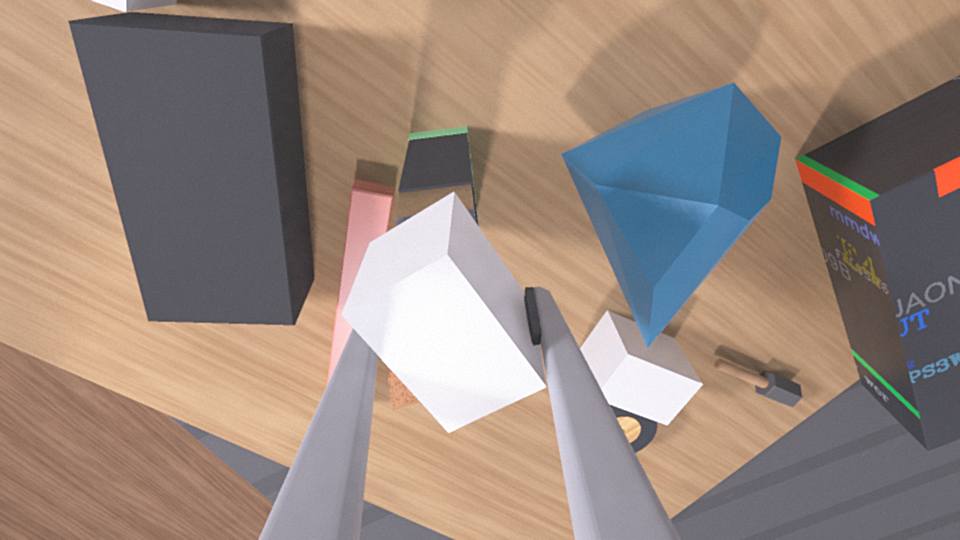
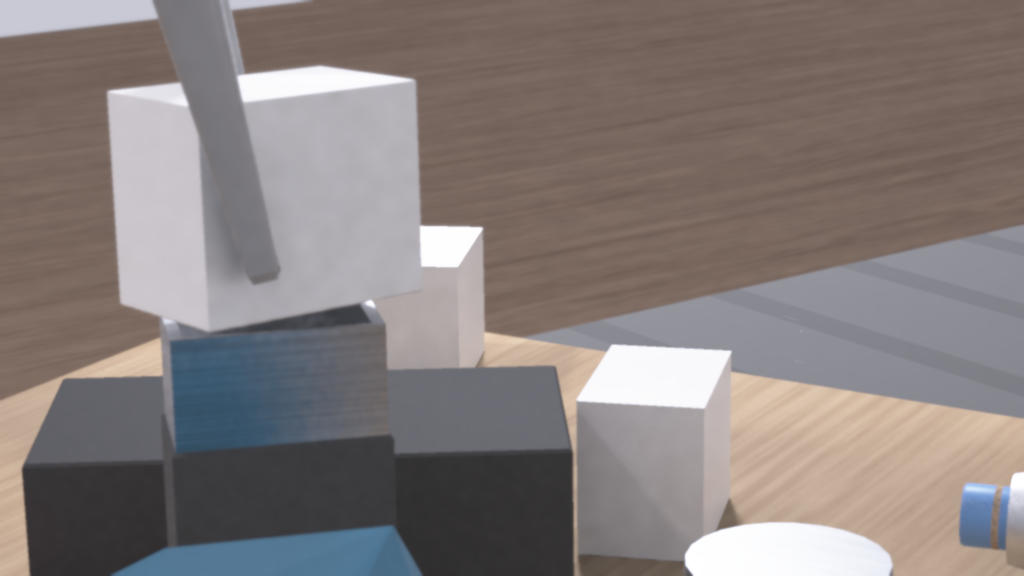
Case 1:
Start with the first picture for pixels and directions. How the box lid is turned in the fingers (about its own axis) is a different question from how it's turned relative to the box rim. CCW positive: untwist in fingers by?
-32°
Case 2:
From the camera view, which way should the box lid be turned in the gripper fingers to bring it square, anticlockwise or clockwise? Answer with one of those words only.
clockwise
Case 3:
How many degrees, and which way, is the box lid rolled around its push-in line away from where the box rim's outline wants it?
26° counterclockwise.
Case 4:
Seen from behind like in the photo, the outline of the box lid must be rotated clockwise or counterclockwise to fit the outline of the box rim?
clockwise
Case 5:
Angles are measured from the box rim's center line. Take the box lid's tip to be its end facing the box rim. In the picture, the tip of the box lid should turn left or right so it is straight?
left
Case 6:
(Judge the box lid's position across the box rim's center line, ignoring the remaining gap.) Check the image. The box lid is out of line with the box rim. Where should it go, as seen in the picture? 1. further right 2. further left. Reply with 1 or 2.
2
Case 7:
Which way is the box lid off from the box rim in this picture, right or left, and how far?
Right, 2.7 mm
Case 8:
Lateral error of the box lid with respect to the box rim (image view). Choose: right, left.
Right
